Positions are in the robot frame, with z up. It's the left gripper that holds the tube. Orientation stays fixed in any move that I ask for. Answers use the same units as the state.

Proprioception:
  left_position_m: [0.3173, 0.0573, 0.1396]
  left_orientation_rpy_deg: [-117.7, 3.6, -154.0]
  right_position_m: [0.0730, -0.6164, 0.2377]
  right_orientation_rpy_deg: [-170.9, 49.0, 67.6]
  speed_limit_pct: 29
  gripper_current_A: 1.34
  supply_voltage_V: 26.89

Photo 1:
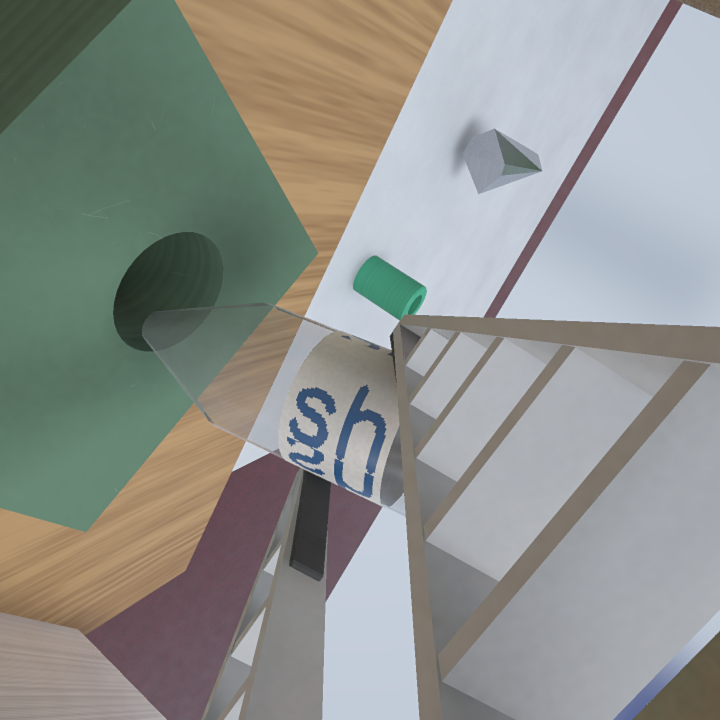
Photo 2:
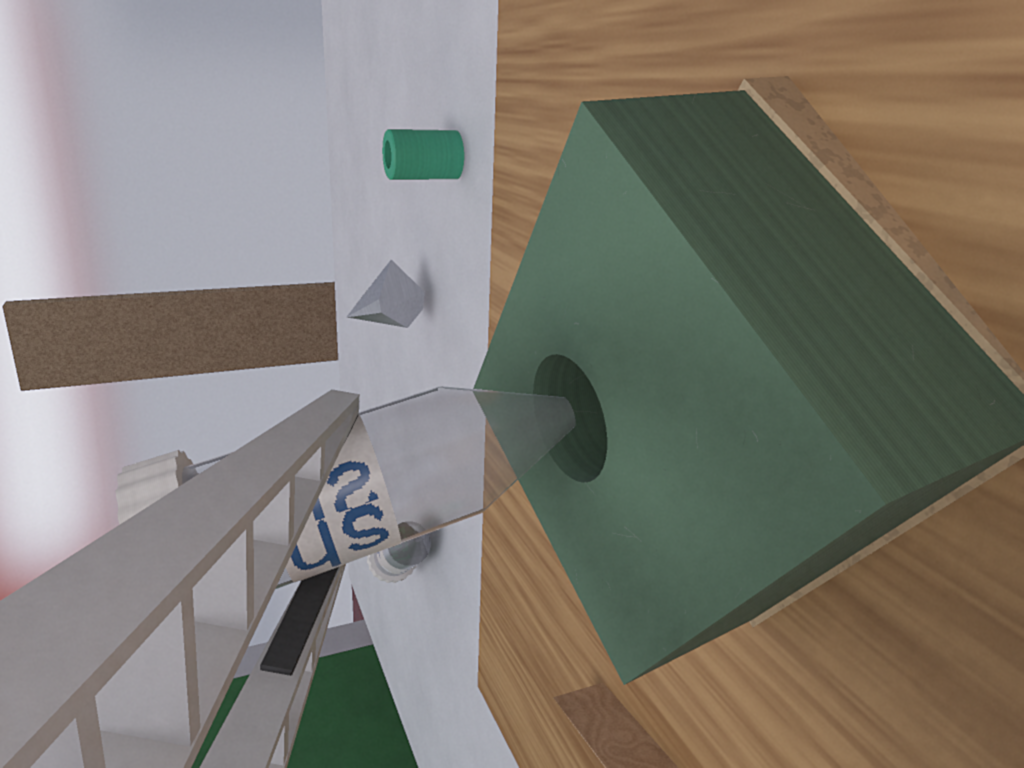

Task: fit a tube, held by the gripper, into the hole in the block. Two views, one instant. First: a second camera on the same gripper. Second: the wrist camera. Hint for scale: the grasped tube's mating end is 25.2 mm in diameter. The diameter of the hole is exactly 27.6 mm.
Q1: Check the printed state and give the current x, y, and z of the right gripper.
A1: [0.0730, -0.6164, 0.2377]

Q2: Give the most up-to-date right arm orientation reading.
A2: [-170.9, 49.0, 67.6]
